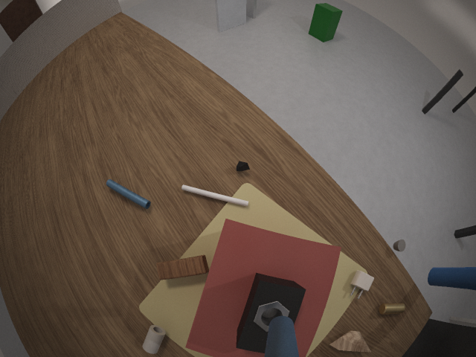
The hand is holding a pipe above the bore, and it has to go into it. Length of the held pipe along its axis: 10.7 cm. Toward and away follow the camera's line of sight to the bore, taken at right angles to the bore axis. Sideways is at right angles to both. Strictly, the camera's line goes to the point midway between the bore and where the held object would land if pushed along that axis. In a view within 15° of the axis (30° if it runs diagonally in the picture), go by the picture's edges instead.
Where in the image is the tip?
[281, 326]
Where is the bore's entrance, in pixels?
[271, 317]
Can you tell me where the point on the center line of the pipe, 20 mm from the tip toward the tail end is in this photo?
[281, 340]
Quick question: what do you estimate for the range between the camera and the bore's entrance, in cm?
16.0 cm
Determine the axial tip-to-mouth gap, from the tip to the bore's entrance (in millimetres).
28
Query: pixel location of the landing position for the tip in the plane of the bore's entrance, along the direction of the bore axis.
[274, 312]
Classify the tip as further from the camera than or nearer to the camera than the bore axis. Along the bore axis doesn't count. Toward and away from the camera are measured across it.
nearer
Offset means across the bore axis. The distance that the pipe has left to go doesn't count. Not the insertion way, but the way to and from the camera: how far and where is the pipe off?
3 mm too close to the camera
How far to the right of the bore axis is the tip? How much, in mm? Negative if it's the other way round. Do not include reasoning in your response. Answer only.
3
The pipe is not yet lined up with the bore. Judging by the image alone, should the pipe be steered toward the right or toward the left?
Toward the left
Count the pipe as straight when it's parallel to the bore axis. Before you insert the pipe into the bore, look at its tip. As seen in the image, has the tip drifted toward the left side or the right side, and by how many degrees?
The right side, 10 degrees
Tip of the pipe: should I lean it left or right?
Left.
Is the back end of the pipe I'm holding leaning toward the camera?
Yes.
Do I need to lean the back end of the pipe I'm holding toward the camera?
No.
